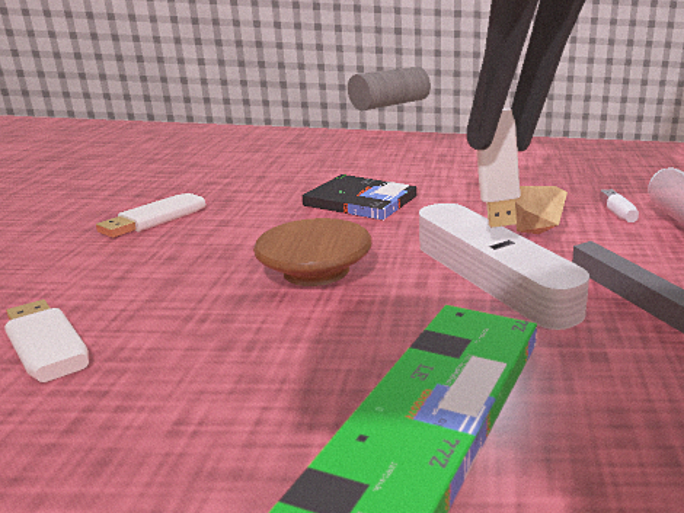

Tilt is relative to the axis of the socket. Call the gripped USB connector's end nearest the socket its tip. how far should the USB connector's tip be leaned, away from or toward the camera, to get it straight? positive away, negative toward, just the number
+6°
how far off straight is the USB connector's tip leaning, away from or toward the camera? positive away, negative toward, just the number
-6°
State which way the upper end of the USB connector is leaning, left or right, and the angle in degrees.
Left, 6 degrees
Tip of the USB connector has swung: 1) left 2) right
2
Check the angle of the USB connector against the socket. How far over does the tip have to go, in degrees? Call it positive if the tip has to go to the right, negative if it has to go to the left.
-6°
